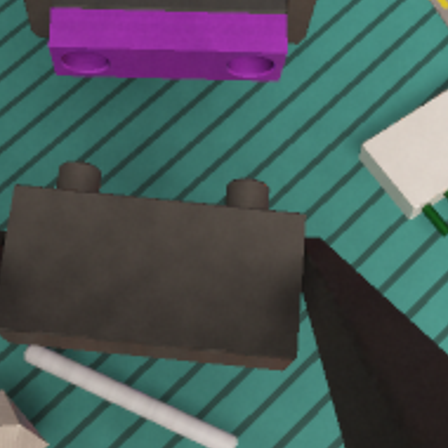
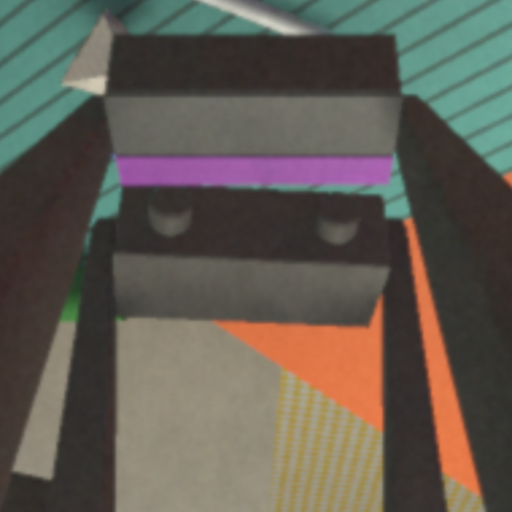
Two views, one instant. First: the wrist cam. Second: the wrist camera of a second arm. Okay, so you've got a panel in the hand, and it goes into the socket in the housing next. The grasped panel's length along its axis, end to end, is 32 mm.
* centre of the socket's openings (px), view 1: (168, 64)
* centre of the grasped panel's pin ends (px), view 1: (164, 175)
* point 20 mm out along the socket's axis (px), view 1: (165, 165)
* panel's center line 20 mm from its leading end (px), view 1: (152, 281)
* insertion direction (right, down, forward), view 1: [0.01, -0.96, 0.29]
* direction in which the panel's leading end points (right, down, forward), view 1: [0.10, -0.95, 0.30]
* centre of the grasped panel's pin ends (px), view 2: (256, 203)
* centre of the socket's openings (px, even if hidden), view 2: (255, 153)
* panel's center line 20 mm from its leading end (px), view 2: (248, 257)
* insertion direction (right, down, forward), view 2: [0.00, -0.67, -0.74]
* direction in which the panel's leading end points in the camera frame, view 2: [0.08, -0.67, -0.74]
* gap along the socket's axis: 20.9 mm
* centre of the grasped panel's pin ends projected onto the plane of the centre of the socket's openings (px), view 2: (254, 136)
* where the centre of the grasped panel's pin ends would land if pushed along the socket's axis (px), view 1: (167, 72)
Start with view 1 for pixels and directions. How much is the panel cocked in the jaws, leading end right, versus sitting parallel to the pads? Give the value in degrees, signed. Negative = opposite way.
5
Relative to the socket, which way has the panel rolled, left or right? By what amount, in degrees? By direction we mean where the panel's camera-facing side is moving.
0 deg
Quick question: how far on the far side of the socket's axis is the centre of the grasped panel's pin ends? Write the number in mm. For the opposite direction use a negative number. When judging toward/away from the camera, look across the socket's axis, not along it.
3.4
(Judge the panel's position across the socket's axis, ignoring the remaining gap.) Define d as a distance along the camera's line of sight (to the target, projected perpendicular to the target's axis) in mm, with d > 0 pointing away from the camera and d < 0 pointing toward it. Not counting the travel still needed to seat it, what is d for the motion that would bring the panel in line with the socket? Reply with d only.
-3.4
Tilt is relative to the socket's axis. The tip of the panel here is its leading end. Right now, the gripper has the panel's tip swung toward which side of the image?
Right
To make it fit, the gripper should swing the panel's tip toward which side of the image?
Left
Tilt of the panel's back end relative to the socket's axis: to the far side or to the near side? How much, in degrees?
0 deg
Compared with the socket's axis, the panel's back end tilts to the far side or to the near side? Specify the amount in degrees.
0 deg
